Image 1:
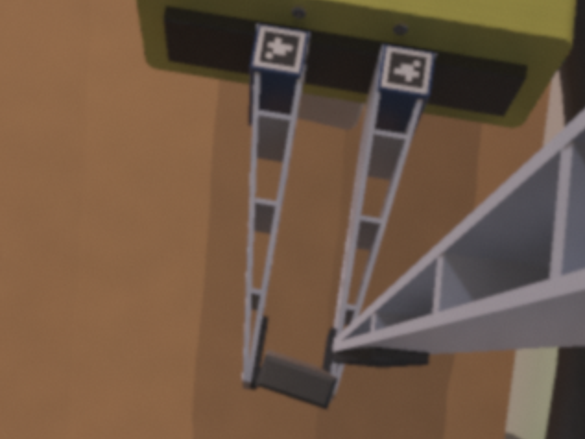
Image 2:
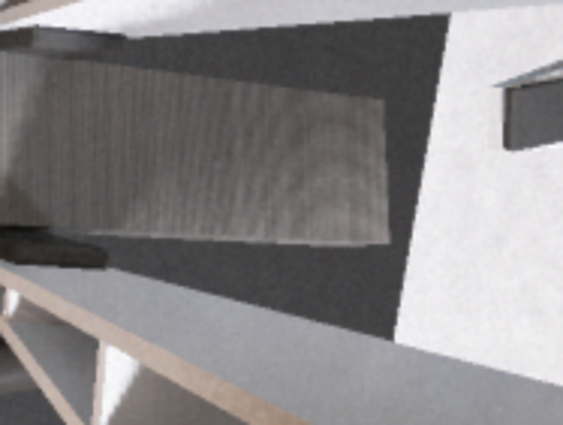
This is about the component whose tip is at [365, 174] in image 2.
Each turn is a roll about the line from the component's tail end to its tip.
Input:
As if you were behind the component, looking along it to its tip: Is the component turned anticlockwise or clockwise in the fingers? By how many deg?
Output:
Anticlockwise, 9°
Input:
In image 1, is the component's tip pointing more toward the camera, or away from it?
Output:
Toward
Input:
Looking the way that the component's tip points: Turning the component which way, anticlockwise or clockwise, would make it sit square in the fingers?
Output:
Clockwise
